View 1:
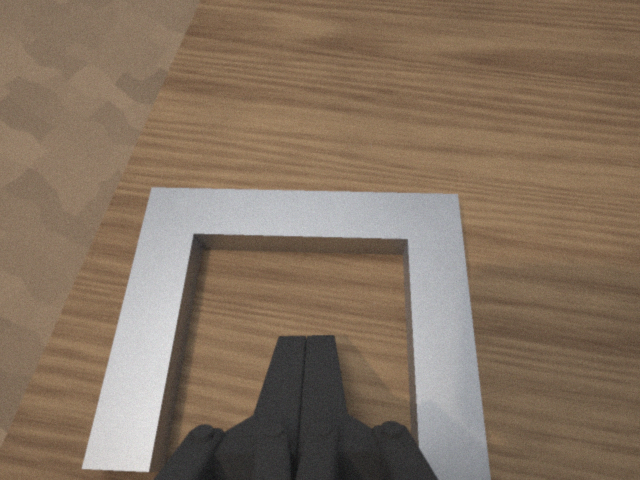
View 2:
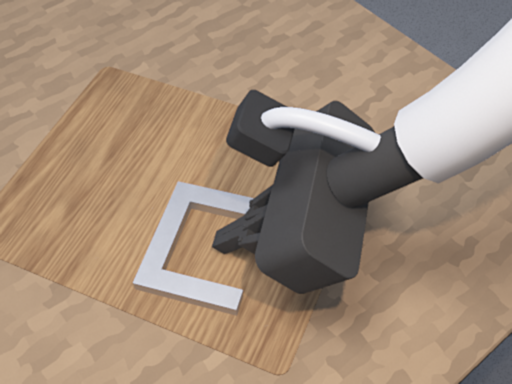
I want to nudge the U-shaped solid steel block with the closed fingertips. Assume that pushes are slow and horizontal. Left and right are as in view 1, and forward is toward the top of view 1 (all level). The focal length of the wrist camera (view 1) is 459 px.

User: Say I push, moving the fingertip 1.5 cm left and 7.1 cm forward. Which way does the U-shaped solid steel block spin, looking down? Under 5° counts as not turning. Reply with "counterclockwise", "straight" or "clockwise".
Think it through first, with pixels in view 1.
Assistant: The push goes from (307, 357) to (272, 181).
In view 1, it goes mostly up.
The center of mass is at (297, 289).
The push's line passes through the center of mass.
Pushing up, through the center of mass, slides it with almost no turn.
Answer: straight
